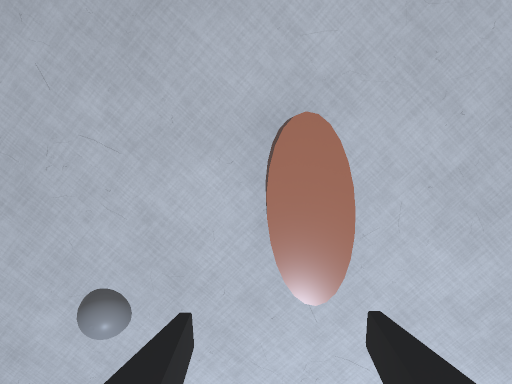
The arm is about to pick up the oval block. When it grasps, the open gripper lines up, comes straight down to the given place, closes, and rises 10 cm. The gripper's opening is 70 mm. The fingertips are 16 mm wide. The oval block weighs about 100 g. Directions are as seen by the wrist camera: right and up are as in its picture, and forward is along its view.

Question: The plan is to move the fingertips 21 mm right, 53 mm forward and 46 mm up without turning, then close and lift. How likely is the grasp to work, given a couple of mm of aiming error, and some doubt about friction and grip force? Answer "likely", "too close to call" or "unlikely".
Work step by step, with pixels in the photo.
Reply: Open fingertips: [248, 208] and [367, 206]
Their height above the table: 6 mm
Way in: clear.
The fingers overlap it by 29 mm from their tips.
Width at the pads: 42 mm
Once gripped, the pads press on it head-on.
Weight: about 100 g
Center of mass: [305, 206], 3 mm horizontally from the middle of where it's gripped
The pads can hold that.
Answer: likely

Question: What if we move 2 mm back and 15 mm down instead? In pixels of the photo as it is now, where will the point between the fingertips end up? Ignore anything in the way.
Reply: [279, 368]

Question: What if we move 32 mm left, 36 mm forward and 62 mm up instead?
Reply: [213, 178]

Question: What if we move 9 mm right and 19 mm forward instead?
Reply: [295, 309]

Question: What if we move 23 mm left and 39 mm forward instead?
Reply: [231, 294]

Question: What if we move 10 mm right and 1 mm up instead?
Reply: [304, 326]

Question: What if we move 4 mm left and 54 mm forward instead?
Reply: [264, 284]
